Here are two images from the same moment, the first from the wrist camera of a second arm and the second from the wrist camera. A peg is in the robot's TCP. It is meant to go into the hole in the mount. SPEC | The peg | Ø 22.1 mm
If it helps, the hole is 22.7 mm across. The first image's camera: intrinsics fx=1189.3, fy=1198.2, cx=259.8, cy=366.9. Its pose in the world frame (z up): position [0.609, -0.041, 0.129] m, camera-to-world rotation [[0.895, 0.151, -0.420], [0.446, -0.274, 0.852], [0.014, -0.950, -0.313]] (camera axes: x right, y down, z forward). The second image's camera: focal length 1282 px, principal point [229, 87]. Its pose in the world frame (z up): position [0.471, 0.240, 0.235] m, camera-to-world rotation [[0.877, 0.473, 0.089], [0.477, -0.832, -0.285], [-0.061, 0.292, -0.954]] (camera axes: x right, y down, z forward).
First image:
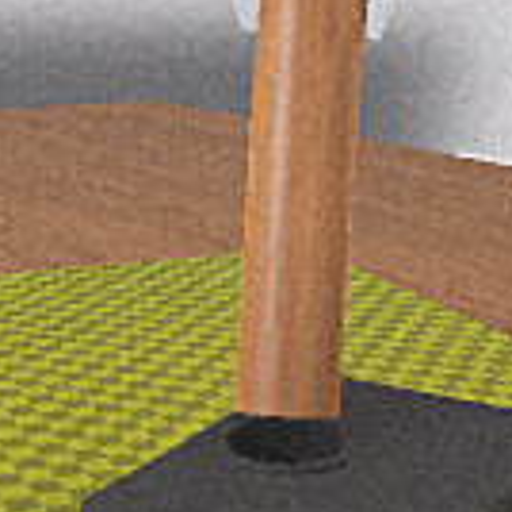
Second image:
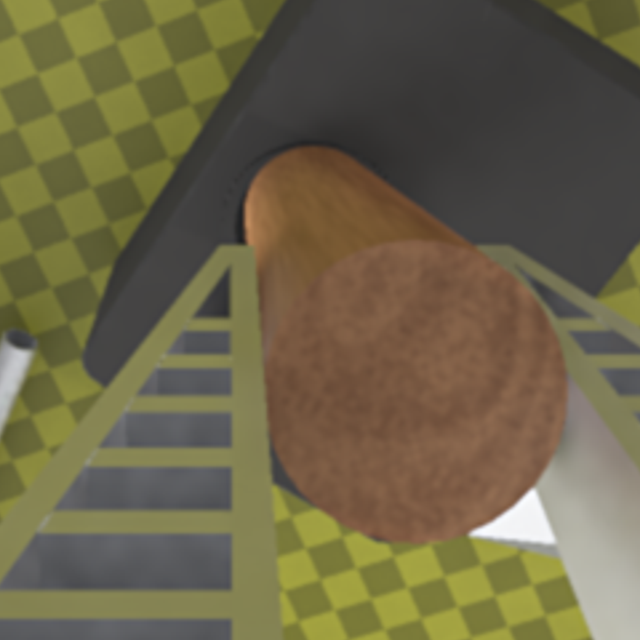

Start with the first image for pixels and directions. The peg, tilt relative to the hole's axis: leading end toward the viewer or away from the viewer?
Toward
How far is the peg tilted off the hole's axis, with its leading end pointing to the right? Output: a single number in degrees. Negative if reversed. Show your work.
Leading end at [286, 413]
50 mm back along its center line: [301, 171]
If it were straight, that would be at [291, 172]
The difference has a component of 10.0 px to the right
At about 4.95 px/mm, that's 10.0 / 4.95 = 2.0 mm
Its back end leans asin(2.0 / 50) = 2° that way, so its leading end points to the left
Answer: -2
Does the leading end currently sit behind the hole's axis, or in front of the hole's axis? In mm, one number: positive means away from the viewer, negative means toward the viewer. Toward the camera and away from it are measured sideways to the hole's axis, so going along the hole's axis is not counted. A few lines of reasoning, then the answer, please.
The first image: leading end at [286, 413], hole at [286, 440]
The second image: leading end at [313, 214], hole at [312, 230]
Let g be the gap along the axis, d the offset away from the first image's camera, and s the offset to the right in the first image
s ≈ -0.3 mm
In the first image it looks 5.7 mm out along the axis: 0.93 g + 0.37 d = 5.7
In the second image it looks -2.5 mm out along the axis: 0.4 g - 0.92 d + 0.08 s = -2.5
Solving: g = 4.3 mm, d = 4.6 mm
Answer: 4.6
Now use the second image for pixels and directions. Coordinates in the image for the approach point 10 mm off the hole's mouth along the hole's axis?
[312, 255]
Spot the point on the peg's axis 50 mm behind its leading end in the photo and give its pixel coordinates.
[339, 260]
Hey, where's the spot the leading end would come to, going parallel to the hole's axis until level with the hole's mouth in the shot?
[313, 204]
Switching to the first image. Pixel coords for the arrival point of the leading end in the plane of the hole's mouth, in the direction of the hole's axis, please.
[285, 432]
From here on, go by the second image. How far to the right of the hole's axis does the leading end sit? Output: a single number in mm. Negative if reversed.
0.1
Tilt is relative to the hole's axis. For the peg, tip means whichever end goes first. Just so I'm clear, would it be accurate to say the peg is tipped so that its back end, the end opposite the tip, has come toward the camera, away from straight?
Yes
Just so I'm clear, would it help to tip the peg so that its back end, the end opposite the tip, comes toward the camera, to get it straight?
No
